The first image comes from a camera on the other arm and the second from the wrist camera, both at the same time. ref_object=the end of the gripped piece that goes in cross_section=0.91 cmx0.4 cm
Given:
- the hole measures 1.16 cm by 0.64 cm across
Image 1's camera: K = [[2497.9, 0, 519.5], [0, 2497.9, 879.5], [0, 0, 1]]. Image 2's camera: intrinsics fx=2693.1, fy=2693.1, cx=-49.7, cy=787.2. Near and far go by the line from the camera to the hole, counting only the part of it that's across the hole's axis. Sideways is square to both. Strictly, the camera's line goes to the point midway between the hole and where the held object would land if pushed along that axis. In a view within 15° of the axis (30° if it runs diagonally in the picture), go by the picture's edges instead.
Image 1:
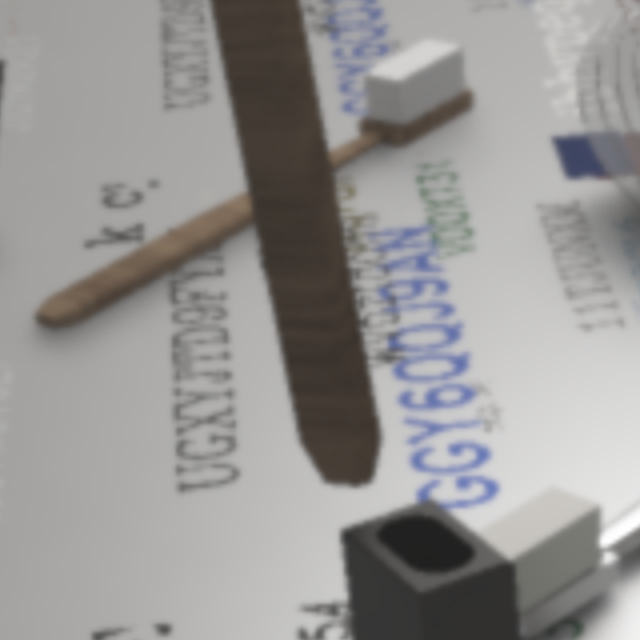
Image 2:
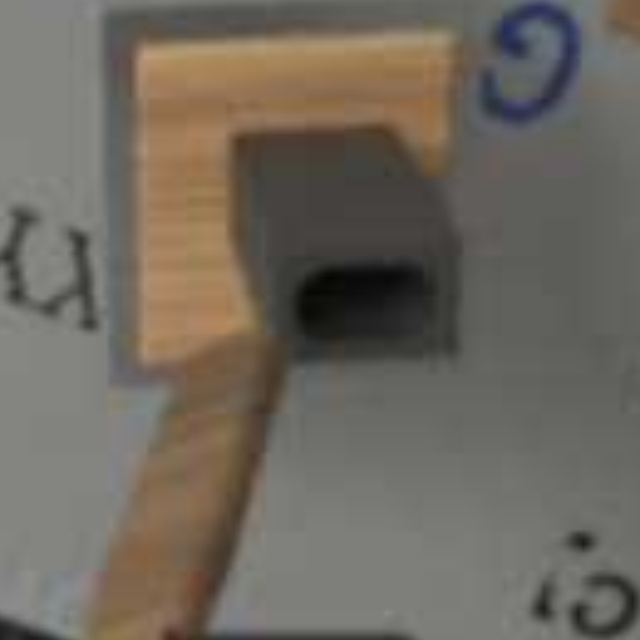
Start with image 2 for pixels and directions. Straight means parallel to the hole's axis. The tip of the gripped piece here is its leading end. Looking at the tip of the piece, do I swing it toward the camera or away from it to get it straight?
Toward

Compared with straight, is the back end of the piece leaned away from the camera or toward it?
Toward the camera

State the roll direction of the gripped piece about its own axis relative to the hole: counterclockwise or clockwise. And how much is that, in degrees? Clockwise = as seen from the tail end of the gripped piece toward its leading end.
22° counterclockwise

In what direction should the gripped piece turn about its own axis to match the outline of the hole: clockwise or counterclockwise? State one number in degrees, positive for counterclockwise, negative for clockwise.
-22

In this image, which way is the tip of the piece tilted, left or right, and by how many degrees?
Right, 10 degrees

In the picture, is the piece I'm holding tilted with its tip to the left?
No

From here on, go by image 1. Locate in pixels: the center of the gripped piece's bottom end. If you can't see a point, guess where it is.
[348, 481]

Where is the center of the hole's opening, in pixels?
[425, 543]

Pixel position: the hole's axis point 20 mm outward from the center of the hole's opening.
[405, 339]

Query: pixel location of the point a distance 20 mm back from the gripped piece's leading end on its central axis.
[306, 266]

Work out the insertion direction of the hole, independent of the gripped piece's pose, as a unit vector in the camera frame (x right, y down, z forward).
[0.06, 0.79, 0.61]

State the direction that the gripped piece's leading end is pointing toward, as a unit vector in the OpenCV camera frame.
[0.15, 0.88, 0.46]

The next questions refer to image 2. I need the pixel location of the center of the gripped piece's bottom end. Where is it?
[241, 345]

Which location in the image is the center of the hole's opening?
[365, 303]

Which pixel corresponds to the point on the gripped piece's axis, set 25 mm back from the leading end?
[205, 453]

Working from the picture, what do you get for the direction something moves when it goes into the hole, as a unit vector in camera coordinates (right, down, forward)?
[0.00, -0.46, 0.89]

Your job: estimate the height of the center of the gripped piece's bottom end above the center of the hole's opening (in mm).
3

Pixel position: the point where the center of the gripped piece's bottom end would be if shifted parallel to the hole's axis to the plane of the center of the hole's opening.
[238, 335]

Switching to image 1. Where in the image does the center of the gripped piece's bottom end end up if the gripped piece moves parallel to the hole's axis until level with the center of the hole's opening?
[351, 506]

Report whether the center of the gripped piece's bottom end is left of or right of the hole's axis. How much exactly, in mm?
6 mm left

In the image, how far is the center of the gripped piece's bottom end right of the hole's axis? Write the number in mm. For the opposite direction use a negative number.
-6
